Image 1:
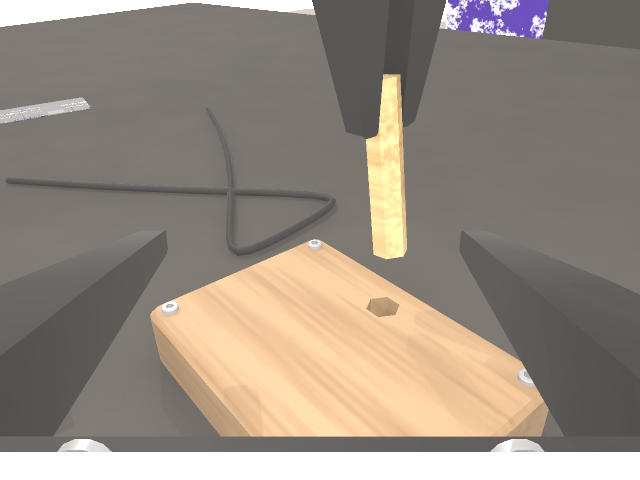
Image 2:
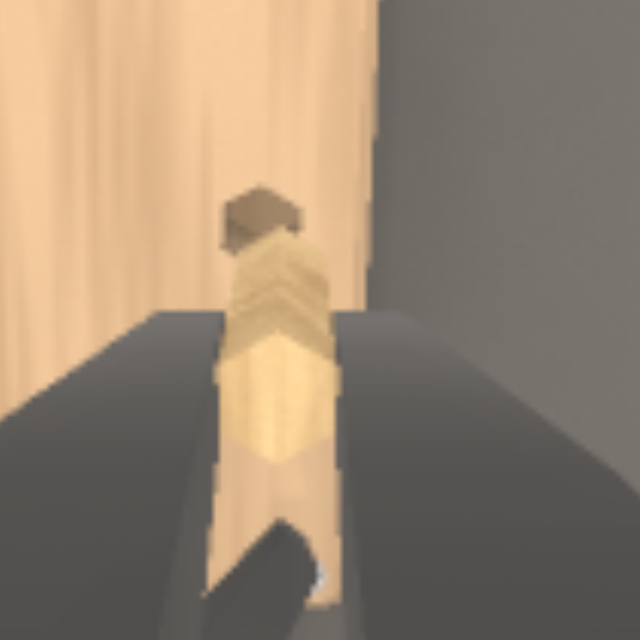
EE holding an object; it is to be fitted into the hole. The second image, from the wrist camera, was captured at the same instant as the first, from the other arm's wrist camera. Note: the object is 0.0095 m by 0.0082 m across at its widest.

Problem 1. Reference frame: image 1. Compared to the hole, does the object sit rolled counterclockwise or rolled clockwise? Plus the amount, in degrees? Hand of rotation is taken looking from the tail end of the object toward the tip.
2° counterclockwise
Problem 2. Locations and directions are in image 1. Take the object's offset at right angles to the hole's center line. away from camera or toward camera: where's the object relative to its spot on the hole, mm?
away from camera, 3 mm
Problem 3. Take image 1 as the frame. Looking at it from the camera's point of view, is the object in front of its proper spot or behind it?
behind
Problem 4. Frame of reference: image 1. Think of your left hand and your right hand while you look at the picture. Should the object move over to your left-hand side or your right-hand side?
It should move over to the left-hand side.
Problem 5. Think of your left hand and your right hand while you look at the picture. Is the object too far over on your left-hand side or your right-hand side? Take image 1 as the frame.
It's too far over on the right-hand side.
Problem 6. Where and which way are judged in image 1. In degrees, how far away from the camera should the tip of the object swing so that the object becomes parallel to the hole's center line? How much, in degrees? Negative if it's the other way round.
7
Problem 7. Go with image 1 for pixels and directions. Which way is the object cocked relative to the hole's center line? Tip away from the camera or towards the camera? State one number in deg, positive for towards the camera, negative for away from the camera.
7
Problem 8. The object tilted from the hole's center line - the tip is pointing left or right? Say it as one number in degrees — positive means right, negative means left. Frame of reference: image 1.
5
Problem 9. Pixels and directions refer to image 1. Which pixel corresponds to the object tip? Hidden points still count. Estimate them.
[390, 251]
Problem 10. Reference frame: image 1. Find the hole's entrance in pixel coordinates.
[382, 306]
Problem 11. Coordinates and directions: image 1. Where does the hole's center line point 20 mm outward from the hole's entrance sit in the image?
[385, 246]
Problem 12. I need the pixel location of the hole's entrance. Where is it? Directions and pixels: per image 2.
[260, 228]
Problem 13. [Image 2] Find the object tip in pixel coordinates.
[281, 274]
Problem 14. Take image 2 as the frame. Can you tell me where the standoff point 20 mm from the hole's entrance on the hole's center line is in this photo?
[251, 291]
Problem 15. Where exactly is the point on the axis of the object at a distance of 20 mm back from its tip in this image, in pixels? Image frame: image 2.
[280, 318]
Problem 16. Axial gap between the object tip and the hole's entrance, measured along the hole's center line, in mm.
17 mm
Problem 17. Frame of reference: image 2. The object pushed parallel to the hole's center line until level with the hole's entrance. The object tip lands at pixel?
[286, 223]
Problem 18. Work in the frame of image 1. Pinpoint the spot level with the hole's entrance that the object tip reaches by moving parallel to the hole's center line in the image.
[387, 301]
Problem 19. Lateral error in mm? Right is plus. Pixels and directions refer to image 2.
3 mm
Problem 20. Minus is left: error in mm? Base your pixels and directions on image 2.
3 mm
